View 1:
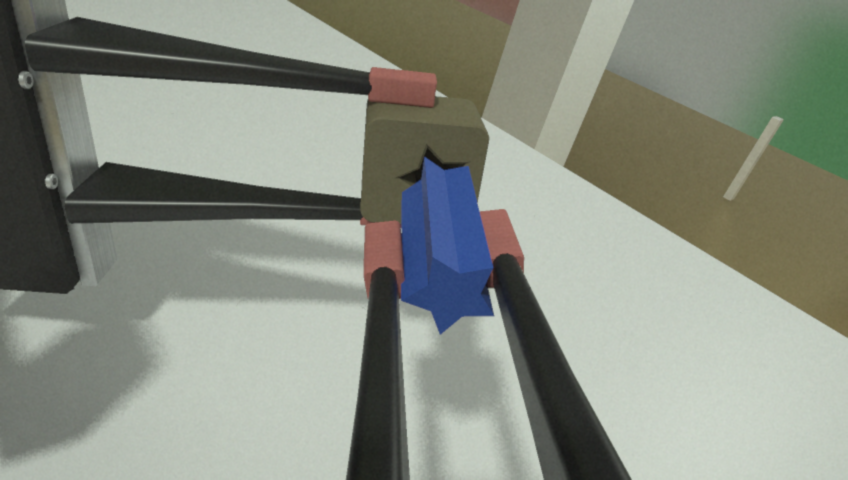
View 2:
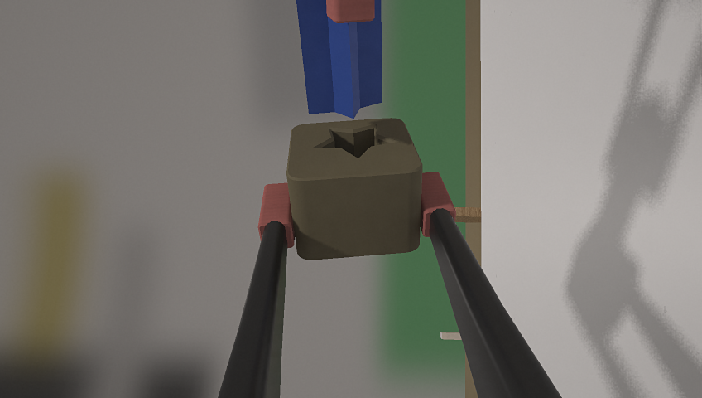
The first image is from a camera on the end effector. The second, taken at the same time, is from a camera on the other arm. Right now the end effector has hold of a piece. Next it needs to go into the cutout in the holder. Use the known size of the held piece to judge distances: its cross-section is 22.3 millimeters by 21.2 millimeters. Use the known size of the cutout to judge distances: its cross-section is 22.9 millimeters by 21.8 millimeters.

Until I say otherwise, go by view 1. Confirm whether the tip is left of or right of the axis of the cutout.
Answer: right
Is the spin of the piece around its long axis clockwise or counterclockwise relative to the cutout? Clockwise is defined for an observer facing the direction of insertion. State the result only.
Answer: counterclockwise
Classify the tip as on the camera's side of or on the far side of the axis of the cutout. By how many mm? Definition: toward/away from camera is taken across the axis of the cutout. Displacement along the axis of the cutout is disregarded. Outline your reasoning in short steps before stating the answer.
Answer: View 1: tip at (439, 189), cutout at (434, 181)
View 2: tip at (343, 103), cutout at (354, 138)
Let g be the gap along the axis, d the offset away from view 1's camera, and s the offset to the right in view 1
s ≈ 1.0 mm
In view 1 it looks 2.6 mm out along the axis: 0.44 g + 0.9 d - 0.01 s = 2.6
In view 2 it looks 10.6 mm out along the axis: 0.91 g + 0.15 d + 0.38 s = 10.6
Solving: g = 11.7 mm, d = -2.8 mm
=> camera's side, 2.8 mm
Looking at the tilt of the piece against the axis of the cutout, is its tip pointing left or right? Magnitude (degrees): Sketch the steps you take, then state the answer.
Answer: Tip at (439, 189)
50 mm back along its center line: (450, 281)
If it were straight, that would be at (459, 283)
The difference has a component of 8.5 px left
At about 4.22 px/mm, that's 8.5 / 4.22 = 2.0 mm
Its back end leans asin(2.0 / 50) = 2° that way, so its tip points right
=> right, 2°
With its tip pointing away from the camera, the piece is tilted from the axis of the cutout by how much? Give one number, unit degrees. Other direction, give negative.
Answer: 1
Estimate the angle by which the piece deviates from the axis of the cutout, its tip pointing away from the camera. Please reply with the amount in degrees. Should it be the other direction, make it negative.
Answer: 1
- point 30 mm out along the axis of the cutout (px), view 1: (443, 227)
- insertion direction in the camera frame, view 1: [-0.08, -0.53, 0.84]
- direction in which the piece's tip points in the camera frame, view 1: [-0.03, -0.52, 0.85]
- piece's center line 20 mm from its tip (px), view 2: (338, 34)
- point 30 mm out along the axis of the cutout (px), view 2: (350, 38)
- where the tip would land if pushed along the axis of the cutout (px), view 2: (345, 139)
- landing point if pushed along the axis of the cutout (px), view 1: (435, 173)
